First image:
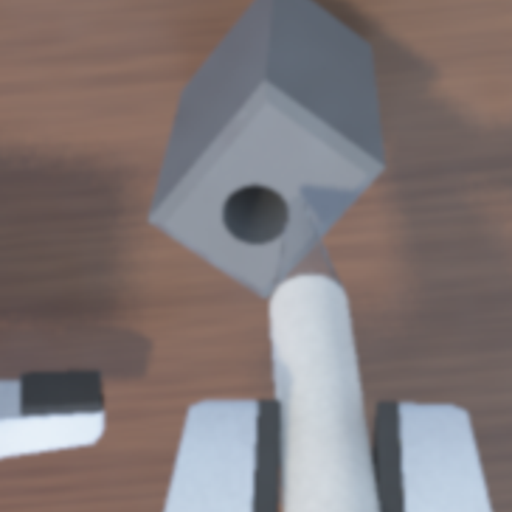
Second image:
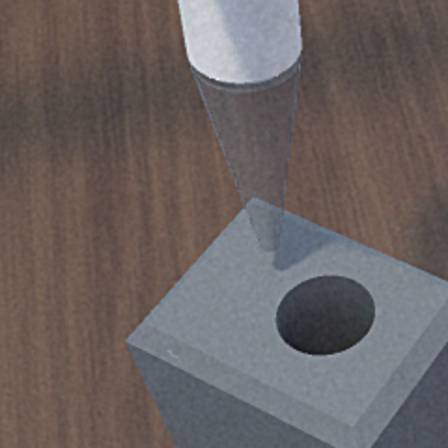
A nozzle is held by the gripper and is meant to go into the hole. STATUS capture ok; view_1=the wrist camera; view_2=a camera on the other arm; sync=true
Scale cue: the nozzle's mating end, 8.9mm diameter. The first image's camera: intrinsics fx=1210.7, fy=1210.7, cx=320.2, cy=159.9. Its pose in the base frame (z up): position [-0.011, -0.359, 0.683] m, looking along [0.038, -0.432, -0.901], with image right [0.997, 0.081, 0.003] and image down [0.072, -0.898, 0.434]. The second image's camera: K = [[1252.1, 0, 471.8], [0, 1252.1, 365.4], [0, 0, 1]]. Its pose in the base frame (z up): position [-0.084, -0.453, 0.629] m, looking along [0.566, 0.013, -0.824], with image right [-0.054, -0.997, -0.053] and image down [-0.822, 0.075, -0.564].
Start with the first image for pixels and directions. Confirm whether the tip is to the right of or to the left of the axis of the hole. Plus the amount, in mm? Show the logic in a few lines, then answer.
Tip at [297, 201], hole at [255, 215]
Gap along the axis ≈ 4.2 mm
Pushed straight in, it lands at [297, 187]
Its miss has a component of 39.9 px to the right
Scale that way ≈ 7.34 px/mm
Offset = 39.9 / 7.34 = 5.4 mm
Final answer: Right, 5.4 mm

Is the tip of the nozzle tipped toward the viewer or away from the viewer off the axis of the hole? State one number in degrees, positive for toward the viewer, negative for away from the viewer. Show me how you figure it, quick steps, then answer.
Tip at [297, 201]
50 mm back along its center line: [328, 484]
If it were straight, that would be at [289, 445]
The difference has a component of 38.7 px away from the viewer
At about 8.24 px/mm, that's 38.7 / 8.24 = 4.7 mm
Its tail end leans asin(4.7 / 50) = 5° that way, so its tip points toward the viewer
Final answer: 5

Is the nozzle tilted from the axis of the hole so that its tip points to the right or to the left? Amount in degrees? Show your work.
Tip at [297, 201]
50 mm back along its center line: [328, 484]
If it were straight, that would be at [289, 445]
The difference has a component of 42.2 px to the right
At about 10.38 px/mm, that's 42.2 / 10.38 = 4.1 mm
Its tail end leans asin(4.1 / 50) = 5° that way, so its tip points to the left
Final answer: Left, 5°

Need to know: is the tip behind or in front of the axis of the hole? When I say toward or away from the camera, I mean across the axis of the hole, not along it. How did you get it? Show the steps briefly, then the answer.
The first image: tip at [297, 201], hole at [255, 215]
The second image: tip at [269, 245], hole at [325, 314]
Let g be the gap along the axis, d the offset away from the first image's camera, and s the offset to the right in the first image
s ≈ 5.4 mm
In the first image it looks -2.2 mm out along the axis: 0.48 g + 0.88 d - 0.03 s = -2.2
In the second image it looks 7.5 mm out along the axis: 0.61 g - 0.15 d + 0.77 s = 7.5
Solving: g = 4.3 mm, d = -4.7 mm
Final answer: In front
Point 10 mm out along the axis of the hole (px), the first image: [252, 251]
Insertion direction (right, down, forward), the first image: [0.00, -0.43, 0.90]
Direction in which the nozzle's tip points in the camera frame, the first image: [-0.08, -0.52, 0.85]
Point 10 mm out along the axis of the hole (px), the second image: [308, 245]
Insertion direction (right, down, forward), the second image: [0.05, 0.56, 0.82]
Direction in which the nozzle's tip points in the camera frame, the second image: [-0.04, 0.63, 0.77]
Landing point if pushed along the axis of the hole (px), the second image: [277, 273]

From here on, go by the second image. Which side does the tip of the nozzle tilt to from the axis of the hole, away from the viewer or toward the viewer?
Toward

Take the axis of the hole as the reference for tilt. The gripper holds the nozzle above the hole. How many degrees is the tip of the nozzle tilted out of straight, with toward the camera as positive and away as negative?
+3°
